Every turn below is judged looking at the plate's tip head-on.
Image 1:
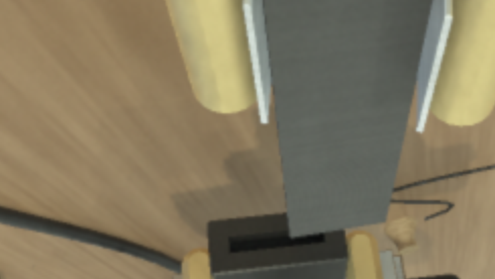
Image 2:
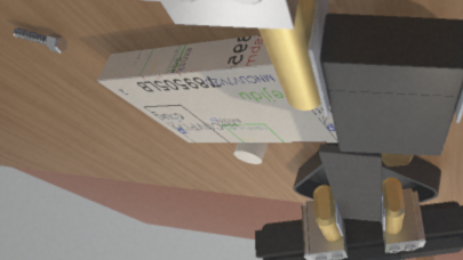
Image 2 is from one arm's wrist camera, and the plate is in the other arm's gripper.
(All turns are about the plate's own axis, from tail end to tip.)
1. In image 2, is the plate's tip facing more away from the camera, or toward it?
toward

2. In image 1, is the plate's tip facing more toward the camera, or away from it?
away

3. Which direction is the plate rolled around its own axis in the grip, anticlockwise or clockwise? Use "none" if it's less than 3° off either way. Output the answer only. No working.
clockwise

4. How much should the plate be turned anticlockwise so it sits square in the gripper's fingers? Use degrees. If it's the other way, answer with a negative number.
+13.0
